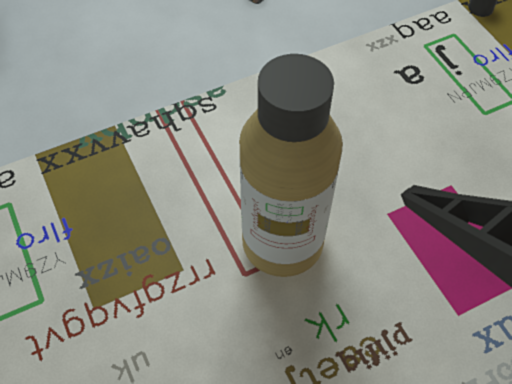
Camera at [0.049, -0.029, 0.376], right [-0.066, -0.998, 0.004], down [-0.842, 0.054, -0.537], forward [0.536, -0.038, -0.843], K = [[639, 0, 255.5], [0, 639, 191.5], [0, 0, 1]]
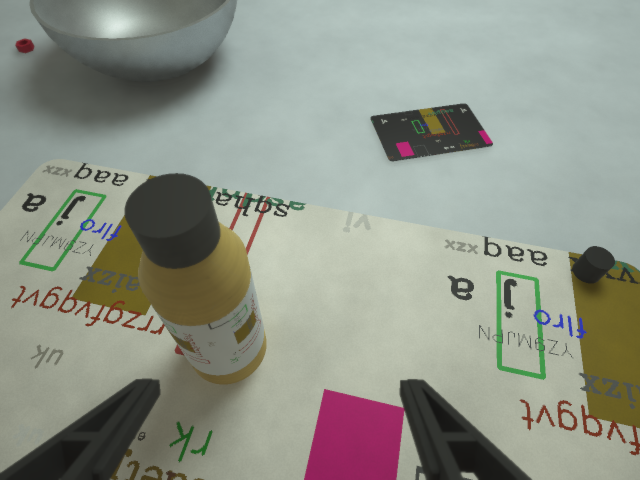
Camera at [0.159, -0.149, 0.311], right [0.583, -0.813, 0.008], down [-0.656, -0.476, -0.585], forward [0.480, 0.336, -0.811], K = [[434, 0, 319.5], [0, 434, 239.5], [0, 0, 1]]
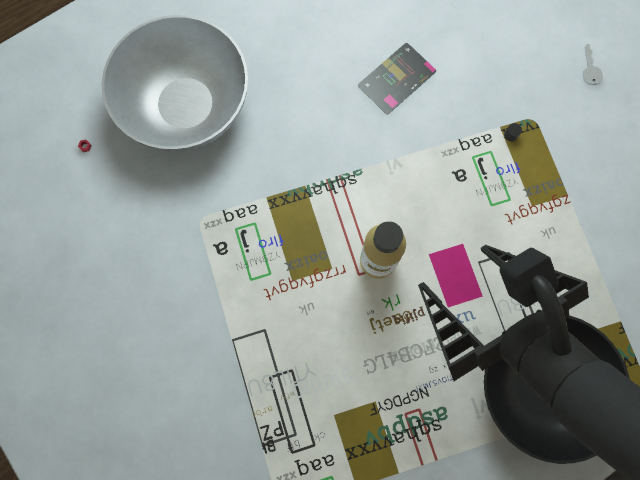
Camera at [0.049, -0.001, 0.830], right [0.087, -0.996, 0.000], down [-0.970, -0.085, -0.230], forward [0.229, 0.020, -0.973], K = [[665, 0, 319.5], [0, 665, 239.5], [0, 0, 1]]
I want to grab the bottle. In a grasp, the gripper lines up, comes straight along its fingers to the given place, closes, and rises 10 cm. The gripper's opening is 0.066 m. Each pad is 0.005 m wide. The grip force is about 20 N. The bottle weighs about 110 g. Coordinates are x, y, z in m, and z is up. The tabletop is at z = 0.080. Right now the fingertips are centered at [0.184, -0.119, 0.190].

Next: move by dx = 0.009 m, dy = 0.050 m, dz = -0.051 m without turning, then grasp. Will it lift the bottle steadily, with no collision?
No

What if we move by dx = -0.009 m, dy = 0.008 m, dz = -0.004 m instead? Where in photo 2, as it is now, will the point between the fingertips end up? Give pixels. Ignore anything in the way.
[238, 400]

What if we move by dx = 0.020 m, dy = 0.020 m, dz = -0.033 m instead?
[277, 340]

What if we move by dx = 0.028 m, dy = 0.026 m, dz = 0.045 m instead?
[254, 173]

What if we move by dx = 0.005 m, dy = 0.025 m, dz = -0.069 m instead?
[252, 391]

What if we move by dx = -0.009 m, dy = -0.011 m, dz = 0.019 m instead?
[285, 421]

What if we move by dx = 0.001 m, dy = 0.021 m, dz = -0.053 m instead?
[248, 393]

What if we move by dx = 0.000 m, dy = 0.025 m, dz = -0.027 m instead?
[229, 368]

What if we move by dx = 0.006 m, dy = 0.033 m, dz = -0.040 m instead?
[230, 355]
